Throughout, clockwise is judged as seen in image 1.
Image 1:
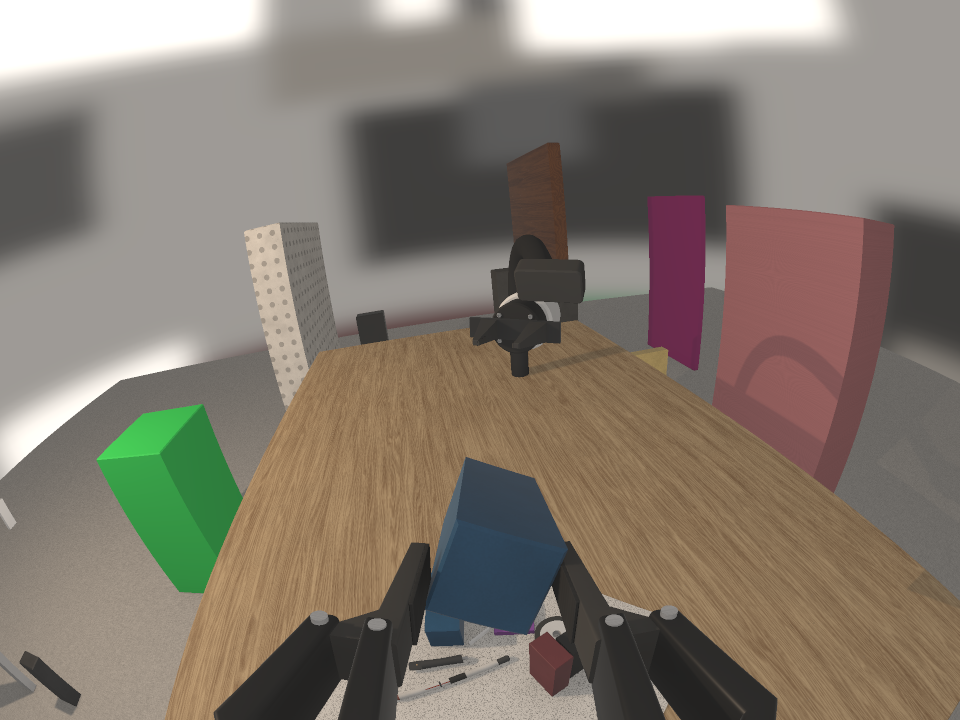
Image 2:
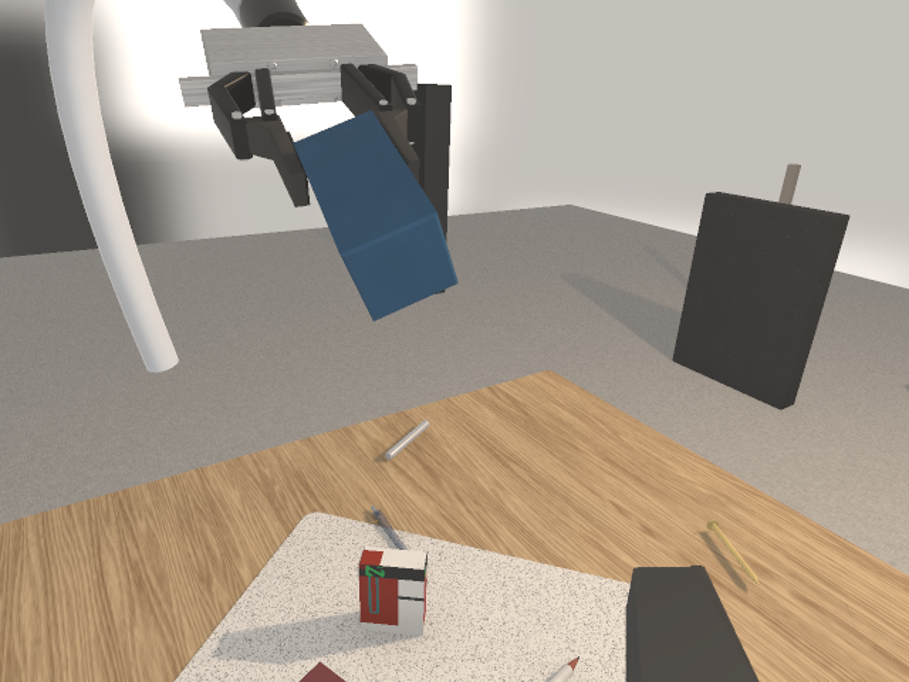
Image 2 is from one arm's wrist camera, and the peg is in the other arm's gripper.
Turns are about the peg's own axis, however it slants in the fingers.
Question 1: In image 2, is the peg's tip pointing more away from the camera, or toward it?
toward
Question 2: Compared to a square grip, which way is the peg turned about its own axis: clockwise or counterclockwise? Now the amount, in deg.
clockwise, 18°
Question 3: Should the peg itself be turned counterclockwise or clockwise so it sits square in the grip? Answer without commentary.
counterclockwise
